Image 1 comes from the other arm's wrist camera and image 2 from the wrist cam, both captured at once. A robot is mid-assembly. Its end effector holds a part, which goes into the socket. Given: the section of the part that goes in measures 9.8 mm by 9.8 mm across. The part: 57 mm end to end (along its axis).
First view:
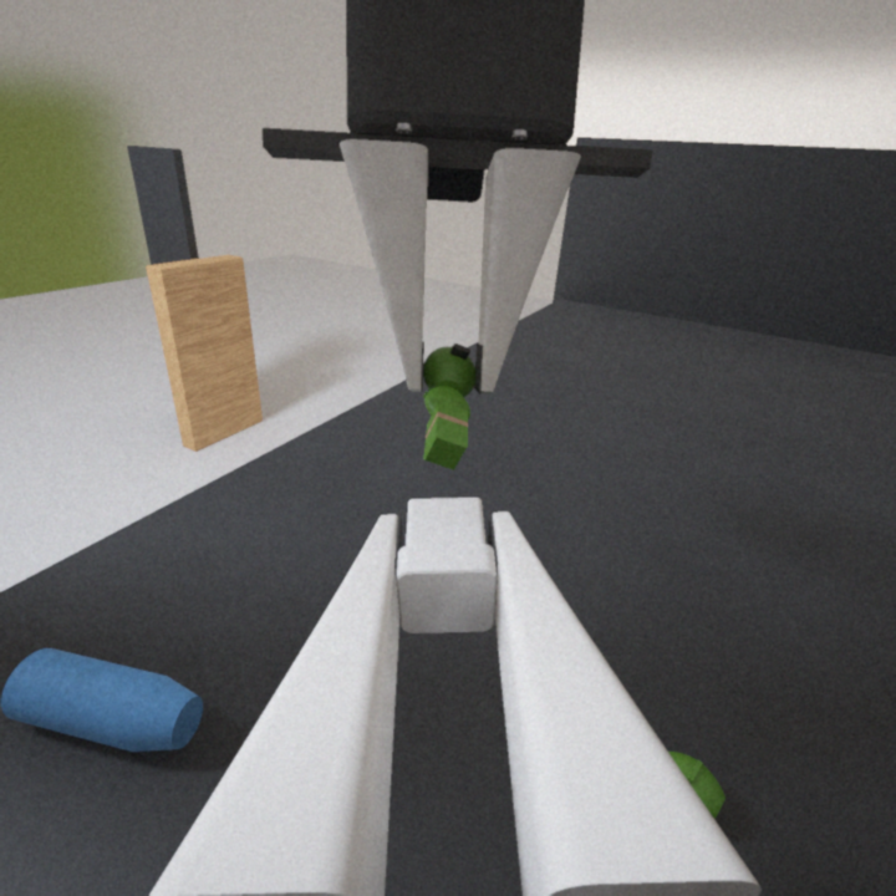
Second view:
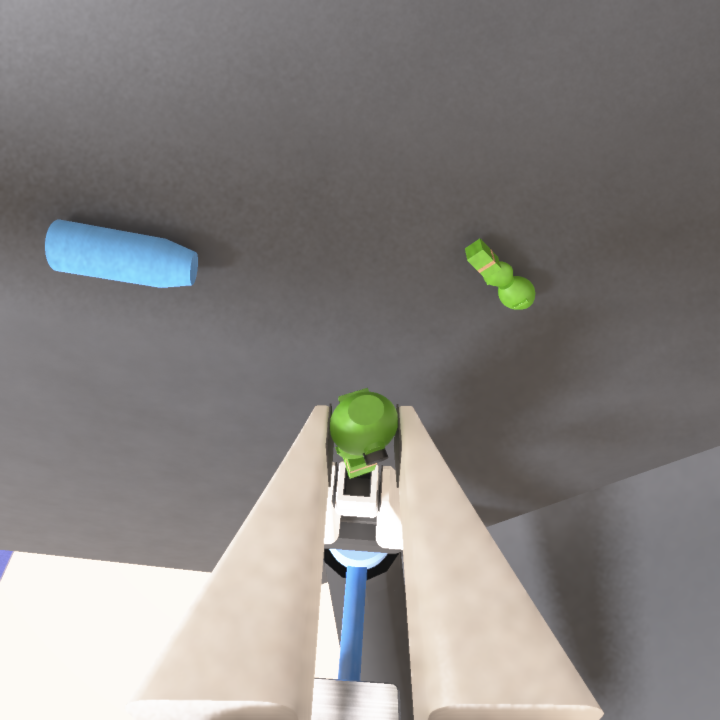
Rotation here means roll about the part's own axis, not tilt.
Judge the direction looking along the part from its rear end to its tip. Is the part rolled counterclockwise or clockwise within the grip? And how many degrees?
Counterclockwise, 20 degrees
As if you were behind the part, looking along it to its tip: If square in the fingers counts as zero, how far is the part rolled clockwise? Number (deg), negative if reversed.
-20
